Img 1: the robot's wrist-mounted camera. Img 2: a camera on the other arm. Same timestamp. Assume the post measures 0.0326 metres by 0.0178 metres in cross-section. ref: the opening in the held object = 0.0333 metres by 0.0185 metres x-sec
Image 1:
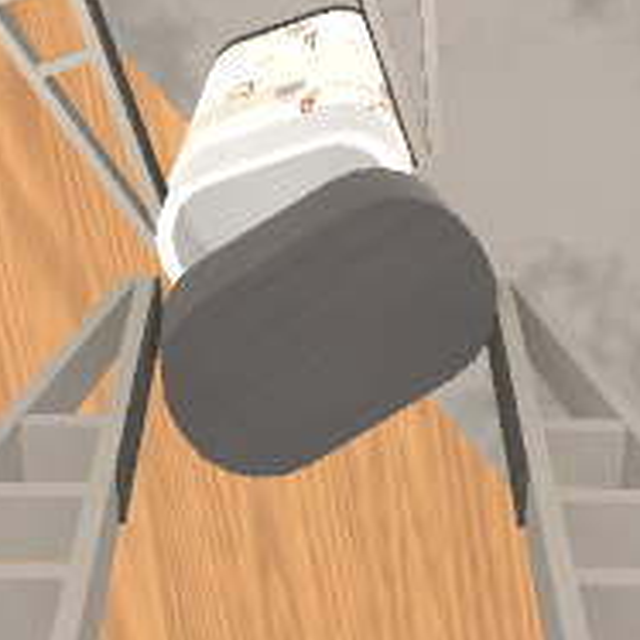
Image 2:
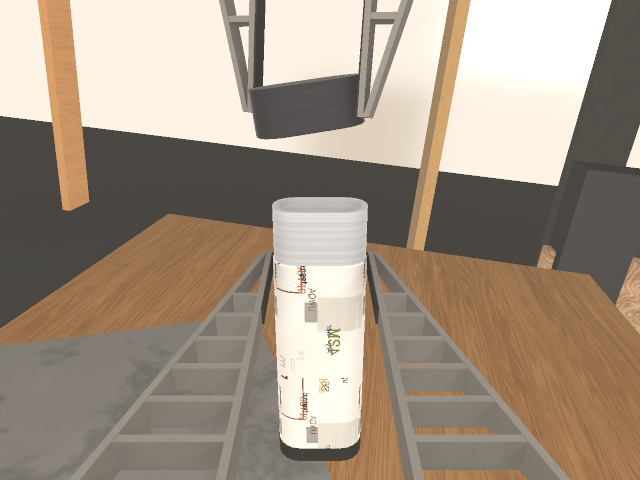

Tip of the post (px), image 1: (285,223)
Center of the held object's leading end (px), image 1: (313,298)
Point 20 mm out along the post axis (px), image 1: (280,271)
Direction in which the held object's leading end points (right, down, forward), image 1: [-0.11, -0.23, 0.97]
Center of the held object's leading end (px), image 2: (310,129)
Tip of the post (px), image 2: (320,204)
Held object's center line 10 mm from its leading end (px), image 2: (306,97)
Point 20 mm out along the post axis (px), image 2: (319,146)
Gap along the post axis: 25.1 mm
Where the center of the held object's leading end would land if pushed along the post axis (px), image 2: (311,202)
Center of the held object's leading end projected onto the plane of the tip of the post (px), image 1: (315,234)
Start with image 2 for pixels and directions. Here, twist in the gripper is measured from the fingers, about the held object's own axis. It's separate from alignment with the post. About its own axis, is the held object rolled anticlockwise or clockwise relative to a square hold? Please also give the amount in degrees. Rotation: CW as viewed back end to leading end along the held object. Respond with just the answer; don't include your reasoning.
Anticlockwise, 31°
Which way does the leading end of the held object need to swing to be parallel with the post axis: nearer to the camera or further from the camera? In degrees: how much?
Further, 1°
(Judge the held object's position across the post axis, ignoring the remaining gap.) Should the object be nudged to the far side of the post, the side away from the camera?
No
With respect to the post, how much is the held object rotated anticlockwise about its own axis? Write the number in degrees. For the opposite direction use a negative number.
11
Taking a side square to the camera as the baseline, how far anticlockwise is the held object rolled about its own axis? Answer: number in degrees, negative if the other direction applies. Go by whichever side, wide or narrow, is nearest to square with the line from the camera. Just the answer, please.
9
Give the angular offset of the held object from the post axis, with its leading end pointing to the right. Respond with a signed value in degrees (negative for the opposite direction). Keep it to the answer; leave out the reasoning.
7
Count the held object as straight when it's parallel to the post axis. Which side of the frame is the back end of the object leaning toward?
Left
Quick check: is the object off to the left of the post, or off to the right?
It's off to the left.
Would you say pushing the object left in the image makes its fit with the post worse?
Yes
